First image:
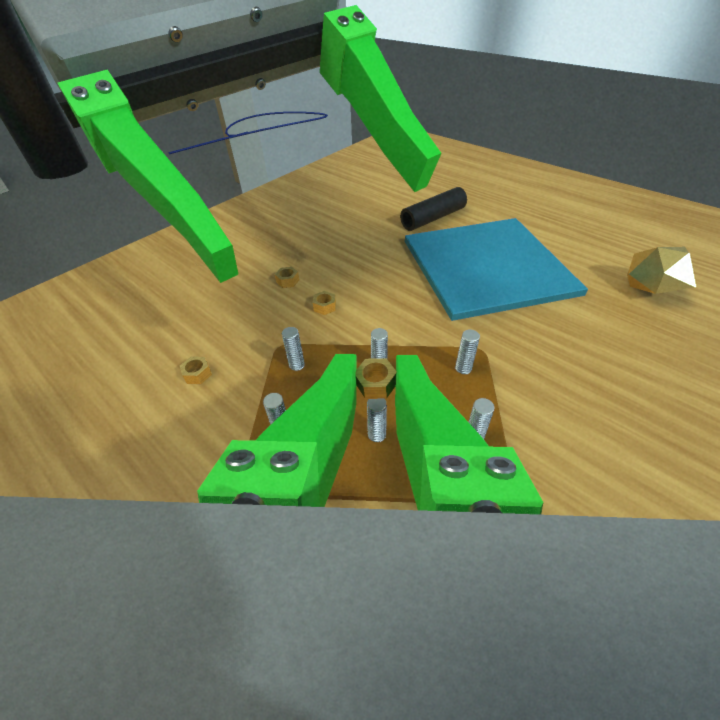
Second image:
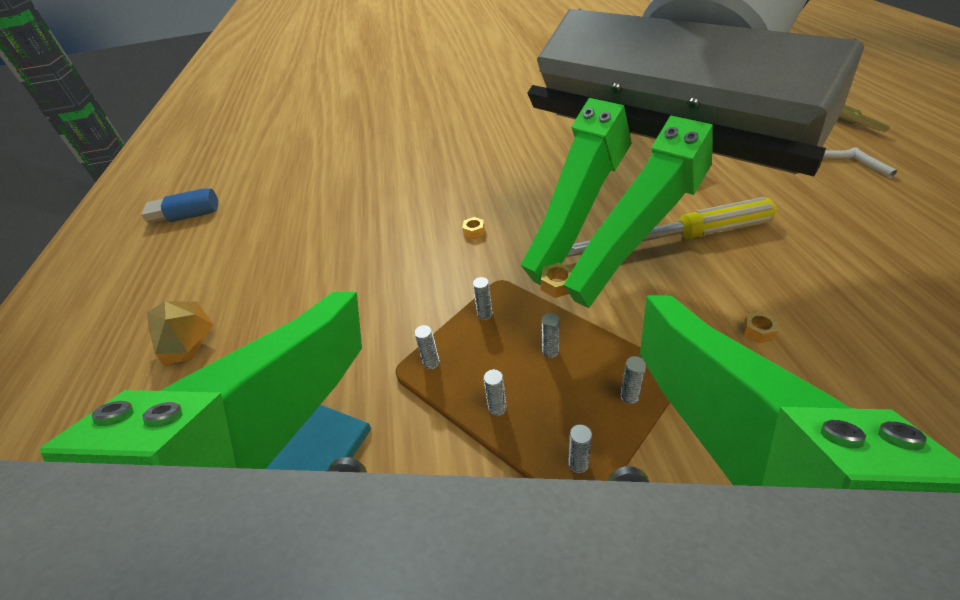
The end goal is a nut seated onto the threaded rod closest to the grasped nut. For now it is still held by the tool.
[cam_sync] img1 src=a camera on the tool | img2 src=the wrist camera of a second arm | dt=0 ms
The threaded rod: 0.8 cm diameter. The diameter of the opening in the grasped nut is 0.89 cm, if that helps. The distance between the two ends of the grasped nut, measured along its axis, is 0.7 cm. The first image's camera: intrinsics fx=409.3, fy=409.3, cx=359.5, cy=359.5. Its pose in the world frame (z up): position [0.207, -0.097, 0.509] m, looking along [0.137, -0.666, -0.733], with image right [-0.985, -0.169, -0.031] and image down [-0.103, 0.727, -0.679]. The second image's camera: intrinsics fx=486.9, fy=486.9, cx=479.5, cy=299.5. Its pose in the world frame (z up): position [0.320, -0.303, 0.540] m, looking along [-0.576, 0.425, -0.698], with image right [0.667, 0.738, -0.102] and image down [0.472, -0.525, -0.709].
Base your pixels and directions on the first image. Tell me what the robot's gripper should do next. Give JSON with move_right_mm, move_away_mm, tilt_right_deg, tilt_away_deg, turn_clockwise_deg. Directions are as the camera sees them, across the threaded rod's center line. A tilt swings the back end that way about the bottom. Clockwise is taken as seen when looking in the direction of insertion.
{"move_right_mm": 0.1, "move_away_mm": 4.4, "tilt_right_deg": 4, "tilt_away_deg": 0, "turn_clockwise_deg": 0}
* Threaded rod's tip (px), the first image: (376,402)
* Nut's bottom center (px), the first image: (376,384)
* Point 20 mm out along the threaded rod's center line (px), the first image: (376,369)
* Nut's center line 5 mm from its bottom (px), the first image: (375,375)
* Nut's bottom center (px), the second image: (556,286)
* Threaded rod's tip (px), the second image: (550,318)
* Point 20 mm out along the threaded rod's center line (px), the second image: (550,285)
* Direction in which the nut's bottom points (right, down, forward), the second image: [0.05, 0.68, 0.73]
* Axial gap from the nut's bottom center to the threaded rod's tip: 0.017 m
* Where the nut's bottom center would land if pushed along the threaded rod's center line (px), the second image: (556,313)
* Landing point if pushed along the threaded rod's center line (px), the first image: (376,412)
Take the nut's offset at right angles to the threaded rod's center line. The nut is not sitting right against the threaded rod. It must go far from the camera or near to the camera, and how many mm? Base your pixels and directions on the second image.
Near to the camera, by 4 mm.
